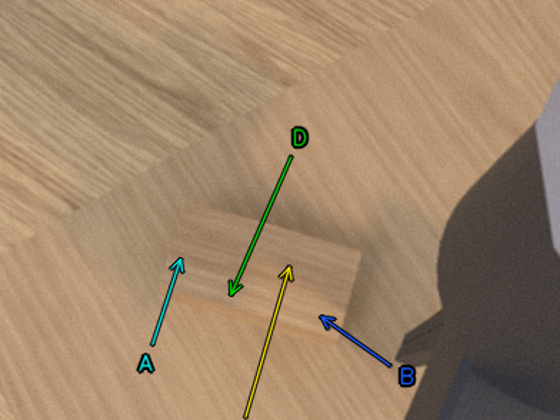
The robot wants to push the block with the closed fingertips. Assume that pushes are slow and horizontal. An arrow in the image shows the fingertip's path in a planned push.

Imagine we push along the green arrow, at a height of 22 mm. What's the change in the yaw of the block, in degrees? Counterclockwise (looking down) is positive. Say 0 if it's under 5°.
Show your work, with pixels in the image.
The push goes from (291, 156) to (231, 294).
In the image, it goes mostly down.
The center of mass is at (259, 275).
The push's line passes left of the center of mass.
Pushing down, left of the center of mass, turns it counterclockwise.
Answer: 34
